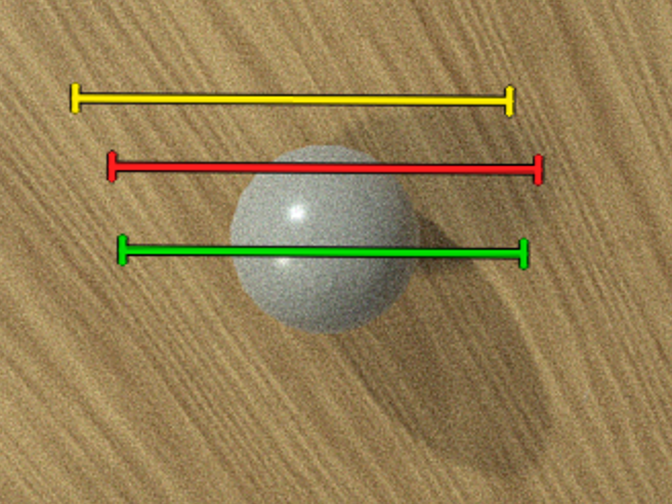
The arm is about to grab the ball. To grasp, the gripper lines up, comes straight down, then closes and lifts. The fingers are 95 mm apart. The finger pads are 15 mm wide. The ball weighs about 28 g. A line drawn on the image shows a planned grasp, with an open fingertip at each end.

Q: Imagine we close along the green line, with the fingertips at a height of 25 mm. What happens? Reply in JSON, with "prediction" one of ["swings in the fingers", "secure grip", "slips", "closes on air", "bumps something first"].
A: {"prediction": "secure grip"}
